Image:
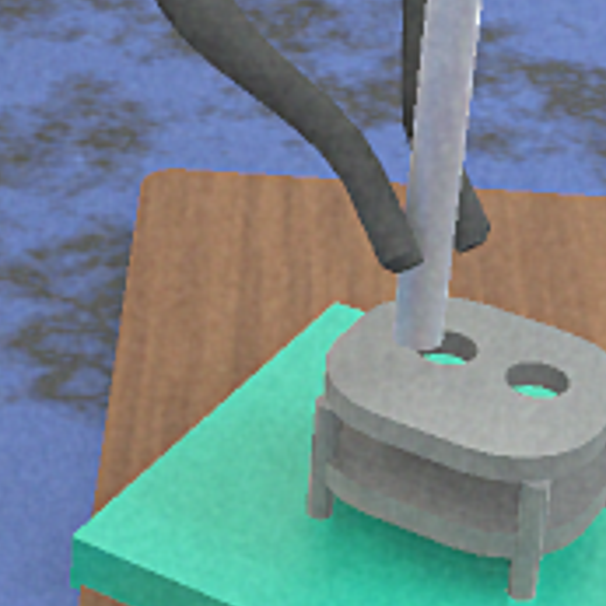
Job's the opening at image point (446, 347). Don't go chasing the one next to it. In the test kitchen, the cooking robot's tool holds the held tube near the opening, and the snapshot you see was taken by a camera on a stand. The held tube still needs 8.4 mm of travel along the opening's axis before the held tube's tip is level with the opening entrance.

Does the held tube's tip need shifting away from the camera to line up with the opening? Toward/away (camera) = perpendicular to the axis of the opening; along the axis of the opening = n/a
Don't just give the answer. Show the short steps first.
Bottom at (417, 337), opening at (446, 347)
Gap along the axis ≈ 8.4 mm
Pushed straight in, it lands at (412, 376)
Its miss has a component of 32.6 px toward the camera
Scale that way ≈ 2.95 px/mm
Offset = 32.6 / 2.95 = 11.1 mm
Answer: Yes
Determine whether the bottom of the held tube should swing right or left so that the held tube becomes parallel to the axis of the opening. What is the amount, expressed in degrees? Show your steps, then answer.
Bottom at (417, 337)
50 mm back along its center line: (444, 88)
If it were straight, that would be at (444, 88)
The difference has a component of 0.0 px left
At about 5.98 px/mm, that's 0.0 / 5.98 = 0.0 mm
Its upper end leans asin(0.0 / 50) = 0° that way
Answer: 0°
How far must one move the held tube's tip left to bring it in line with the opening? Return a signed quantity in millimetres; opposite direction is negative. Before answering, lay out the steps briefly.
Bottom at (417, 337), opening at (446, 347)
Gap along the axis ≈ 8.4 mm
Pushed straight in, it lands at (412, 376)
Its miss has a component of 29.9 px left
Scale that way ≈ 5.54 px/mm
Offset = 29.9 / 5.54 = 5.4 mm
Answer: -5.4
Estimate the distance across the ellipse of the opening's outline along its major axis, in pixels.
64
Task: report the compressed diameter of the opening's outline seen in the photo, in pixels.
34
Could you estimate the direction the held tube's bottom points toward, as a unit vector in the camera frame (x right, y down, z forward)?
[-0.02, 0.87, 0.50]
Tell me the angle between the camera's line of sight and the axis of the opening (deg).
58
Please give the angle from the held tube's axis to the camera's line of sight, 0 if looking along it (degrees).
58
